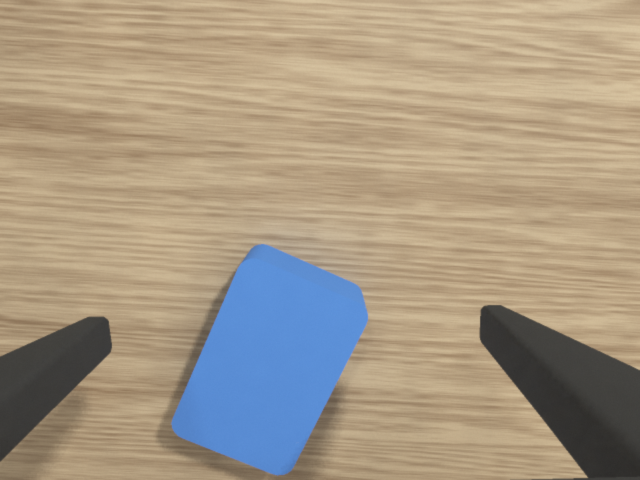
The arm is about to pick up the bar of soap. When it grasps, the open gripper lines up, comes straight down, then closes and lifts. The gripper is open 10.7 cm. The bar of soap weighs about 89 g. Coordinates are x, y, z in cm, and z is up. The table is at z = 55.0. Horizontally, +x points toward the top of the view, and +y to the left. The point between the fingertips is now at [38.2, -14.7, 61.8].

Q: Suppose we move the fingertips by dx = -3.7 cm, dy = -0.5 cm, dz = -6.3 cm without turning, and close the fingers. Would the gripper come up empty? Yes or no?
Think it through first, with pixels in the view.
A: Open fingertips: [195, 353] and [437, 347]
Their height above the table: 0.5 cm
Way in: clear.
The fingers overlap it by 1.9 cm from their tips.
Width at the pads: 6.0 cm
Once gripped, the pads press on it about 20° from head-on.
Weight: about 89 g
Center of mass: [270, 358], 0.1 cm horizontally from the middle of where it's gripped
The pads can hold that.
Answer: No
